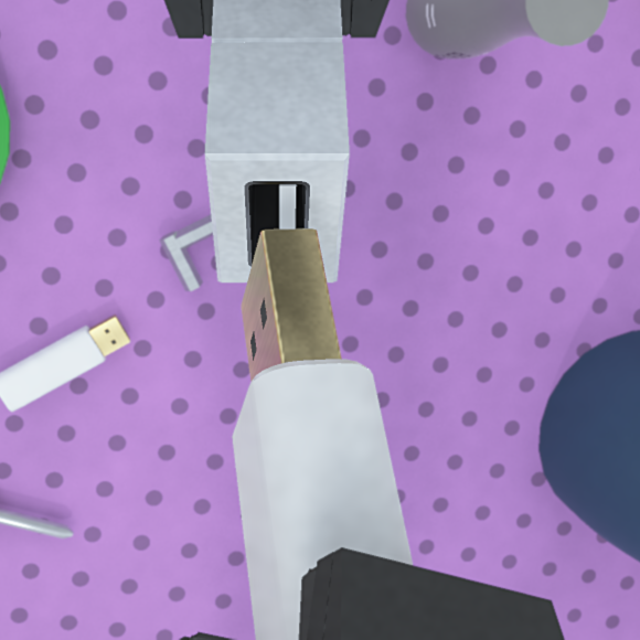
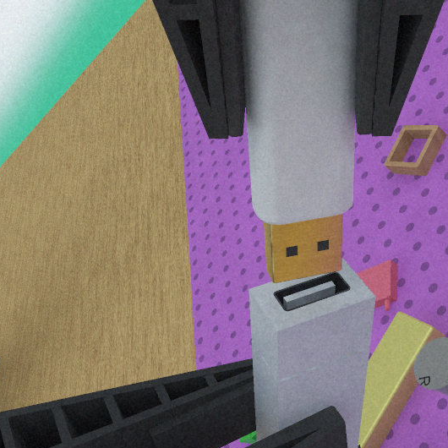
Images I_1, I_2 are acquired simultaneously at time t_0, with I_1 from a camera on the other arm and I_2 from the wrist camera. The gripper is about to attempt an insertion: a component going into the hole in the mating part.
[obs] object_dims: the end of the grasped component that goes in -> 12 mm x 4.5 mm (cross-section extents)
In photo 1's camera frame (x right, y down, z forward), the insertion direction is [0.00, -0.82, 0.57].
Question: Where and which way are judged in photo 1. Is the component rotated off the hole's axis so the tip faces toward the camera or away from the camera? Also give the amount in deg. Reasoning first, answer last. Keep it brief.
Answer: If it were straight, the component would be seen about 57° from end-on
It's seen about 59° from end-on
Its tail end leans 59 - 57 = 2° away from the camera, so its tip points toward the camera
So: 2° toward

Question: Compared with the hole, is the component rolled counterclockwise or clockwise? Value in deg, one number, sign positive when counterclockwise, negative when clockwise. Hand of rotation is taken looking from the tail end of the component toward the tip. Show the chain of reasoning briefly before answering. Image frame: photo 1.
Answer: Across its tip, its midline runs from (249, 268) to (302, 267)
Matched to the hole, that would run from (249, 271) to (303, 265)
So it's rolled about 10° clockwise
So: -10

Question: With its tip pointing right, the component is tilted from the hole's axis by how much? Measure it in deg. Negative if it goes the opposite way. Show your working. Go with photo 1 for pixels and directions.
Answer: Tip at (276, 268)
20 mm back along its center line: (314, 506)
If it were straight, that would be at (276, 506)
The difference has a component of 38.1 px right
At about 14.13 px/mm, that's 38.1 / 14.13 = 2.7 mm
Its tail end leans asin(2.7 / 20) = 8° that way, so its tip points left
So: -8

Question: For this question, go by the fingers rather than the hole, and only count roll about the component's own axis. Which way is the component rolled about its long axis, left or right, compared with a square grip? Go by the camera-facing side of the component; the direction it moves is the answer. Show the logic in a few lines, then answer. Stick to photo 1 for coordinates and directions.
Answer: Across its tip, its midline runs from (249, 268) to (302, 267)
Square in the fingers, that would run from (252, 264) to (300, 271)
So it's rolled about 17° left
So: left

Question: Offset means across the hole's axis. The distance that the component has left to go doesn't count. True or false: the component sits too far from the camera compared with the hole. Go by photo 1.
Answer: False

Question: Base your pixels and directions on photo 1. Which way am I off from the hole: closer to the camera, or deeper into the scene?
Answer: Closer to the camera.
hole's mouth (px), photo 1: (277, 227)
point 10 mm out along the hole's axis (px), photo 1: (277, 326)
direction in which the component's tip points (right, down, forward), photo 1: [-0.14, -0.83, 0.54]
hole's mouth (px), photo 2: (312, 291)
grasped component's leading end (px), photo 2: (303, 270)
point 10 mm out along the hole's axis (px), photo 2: (313, 246)
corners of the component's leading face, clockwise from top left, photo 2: (266, 270), (333, 257), (342, 271), (273, 284)
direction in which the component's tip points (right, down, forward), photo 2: [0.04, 0.81, 0.59]
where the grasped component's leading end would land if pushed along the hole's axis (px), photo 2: (303, 294)
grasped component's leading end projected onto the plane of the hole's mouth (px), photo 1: (276, 215)
